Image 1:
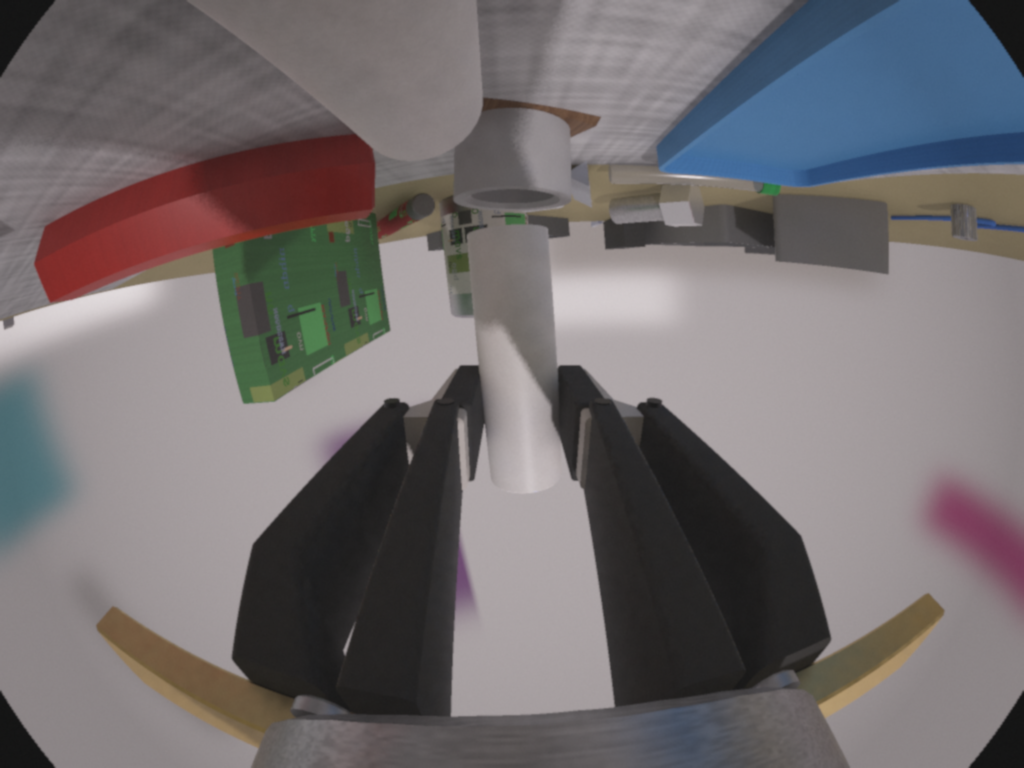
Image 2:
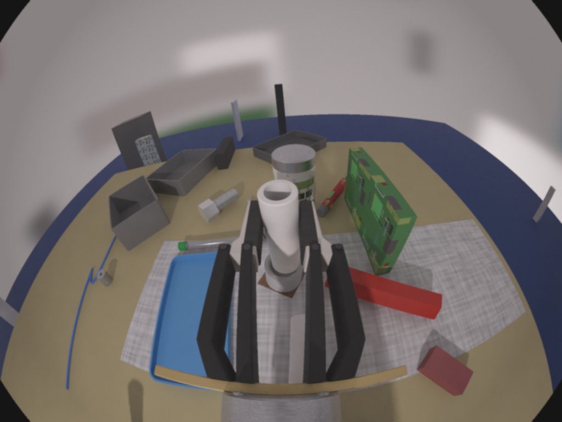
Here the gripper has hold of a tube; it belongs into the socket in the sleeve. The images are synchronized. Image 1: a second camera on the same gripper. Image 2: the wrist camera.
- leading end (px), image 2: (285,261)
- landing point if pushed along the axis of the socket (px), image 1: (507,197)

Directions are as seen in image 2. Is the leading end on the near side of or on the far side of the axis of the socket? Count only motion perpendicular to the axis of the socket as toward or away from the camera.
near side

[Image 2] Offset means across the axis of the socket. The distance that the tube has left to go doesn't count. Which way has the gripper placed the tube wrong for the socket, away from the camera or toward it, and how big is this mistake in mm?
Toward the camera, 4.8 mm.
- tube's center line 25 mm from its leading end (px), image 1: (513,302)
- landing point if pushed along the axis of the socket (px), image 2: (285,267)
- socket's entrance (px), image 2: (283,264)

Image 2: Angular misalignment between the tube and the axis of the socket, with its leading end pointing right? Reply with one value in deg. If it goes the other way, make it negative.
4

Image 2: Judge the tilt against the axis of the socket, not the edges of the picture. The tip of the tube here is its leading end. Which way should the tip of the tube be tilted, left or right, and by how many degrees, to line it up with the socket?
Left, 4 degrees

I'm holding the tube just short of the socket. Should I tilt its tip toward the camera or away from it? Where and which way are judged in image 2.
Toward the camera.

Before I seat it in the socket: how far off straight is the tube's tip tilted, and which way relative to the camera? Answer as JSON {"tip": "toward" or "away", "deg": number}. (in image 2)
{"tip": "away", "deg": 2}
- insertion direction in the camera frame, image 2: [0.00, 0.73, 0.68]
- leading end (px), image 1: (507,232)
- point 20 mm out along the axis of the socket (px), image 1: (512,253)

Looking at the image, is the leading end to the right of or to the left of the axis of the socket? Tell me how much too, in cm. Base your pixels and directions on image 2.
0.20 cm right

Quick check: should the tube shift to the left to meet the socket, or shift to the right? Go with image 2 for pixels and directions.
It should shift to the left.
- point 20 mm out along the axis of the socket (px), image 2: (284,253)
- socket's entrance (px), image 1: (512,200)
